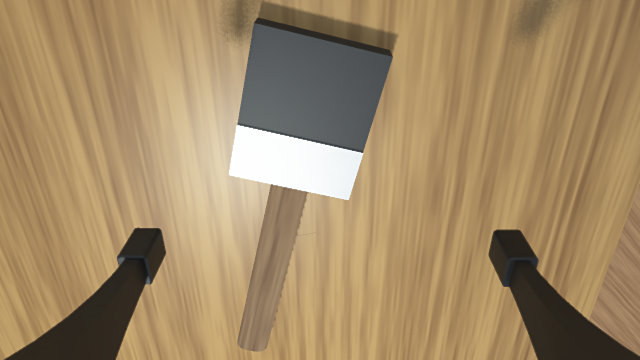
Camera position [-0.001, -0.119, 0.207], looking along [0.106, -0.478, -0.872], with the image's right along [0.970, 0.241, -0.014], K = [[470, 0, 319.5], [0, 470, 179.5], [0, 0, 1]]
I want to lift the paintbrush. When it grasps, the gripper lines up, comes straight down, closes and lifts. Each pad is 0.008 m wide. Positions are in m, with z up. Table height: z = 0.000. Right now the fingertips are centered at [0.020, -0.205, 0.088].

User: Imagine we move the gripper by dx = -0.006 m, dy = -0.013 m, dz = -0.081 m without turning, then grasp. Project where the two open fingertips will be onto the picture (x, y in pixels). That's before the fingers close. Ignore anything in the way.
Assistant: [200, 157] and [415, 158]

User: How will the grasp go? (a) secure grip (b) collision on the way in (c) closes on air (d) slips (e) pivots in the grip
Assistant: a
